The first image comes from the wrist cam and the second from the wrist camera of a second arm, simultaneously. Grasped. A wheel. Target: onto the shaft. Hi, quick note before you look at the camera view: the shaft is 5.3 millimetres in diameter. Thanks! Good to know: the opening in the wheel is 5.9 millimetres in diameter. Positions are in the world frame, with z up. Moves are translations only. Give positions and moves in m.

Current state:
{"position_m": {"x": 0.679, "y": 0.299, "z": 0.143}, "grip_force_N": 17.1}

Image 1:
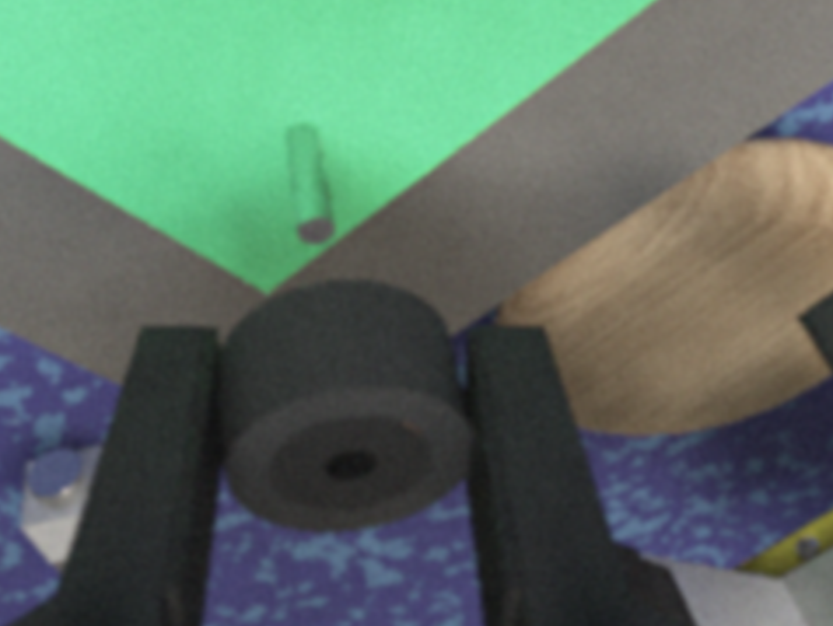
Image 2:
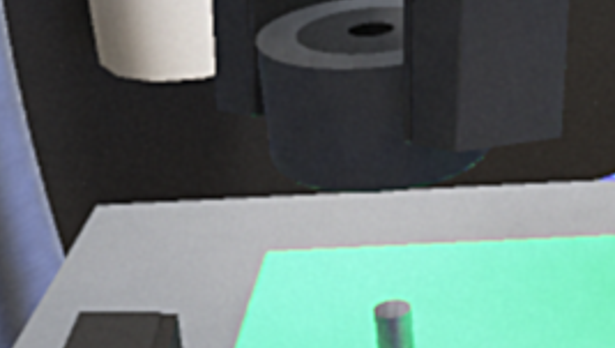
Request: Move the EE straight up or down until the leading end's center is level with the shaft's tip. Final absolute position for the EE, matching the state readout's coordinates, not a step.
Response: {"x": 0.679, "y": 0.299, "z": 0.120}
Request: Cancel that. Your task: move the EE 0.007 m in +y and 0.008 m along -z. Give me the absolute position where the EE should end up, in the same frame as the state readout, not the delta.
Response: {"x": 0.679, "y": 0.306, "z": 0.135}
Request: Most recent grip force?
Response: 17.1 N
